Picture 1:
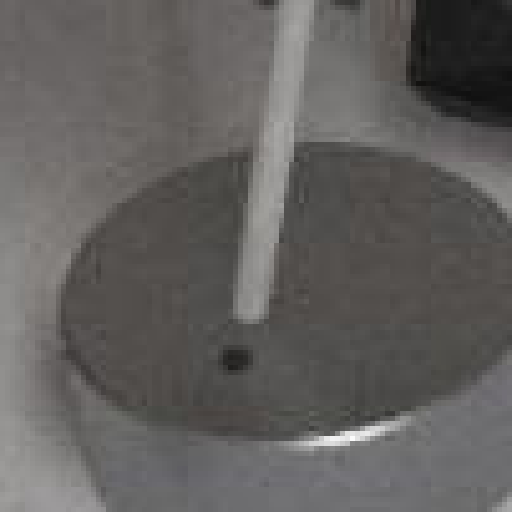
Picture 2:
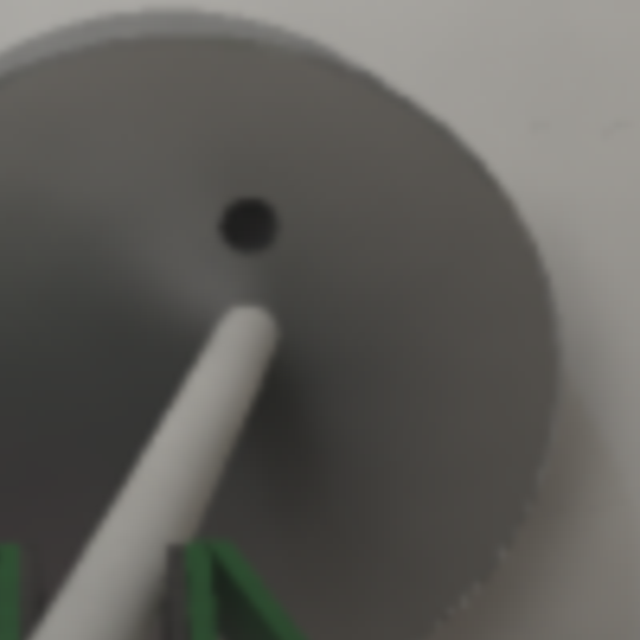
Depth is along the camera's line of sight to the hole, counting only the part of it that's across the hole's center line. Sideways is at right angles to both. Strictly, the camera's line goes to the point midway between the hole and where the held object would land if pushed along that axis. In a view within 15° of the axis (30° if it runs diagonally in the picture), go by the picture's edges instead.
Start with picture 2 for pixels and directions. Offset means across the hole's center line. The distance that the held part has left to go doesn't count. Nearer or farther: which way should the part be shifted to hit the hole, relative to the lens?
Nearer
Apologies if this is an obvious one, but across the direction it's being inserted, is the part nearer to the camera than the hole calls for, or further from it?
further
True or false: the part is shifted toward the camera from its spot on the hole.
False
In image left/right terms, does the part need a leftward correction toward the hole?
No
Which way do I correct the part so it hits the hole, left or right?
right
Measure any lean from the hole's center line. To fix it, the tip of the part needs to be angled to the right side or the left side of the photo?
It needs to be angled to the left side.
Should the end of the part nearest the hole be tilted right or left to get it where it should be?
left
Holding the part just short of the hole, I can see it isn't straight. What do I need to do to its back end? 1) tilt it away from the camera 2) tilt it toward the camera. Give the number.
1
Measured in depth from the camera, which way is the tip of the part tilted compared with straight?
Away from the camera
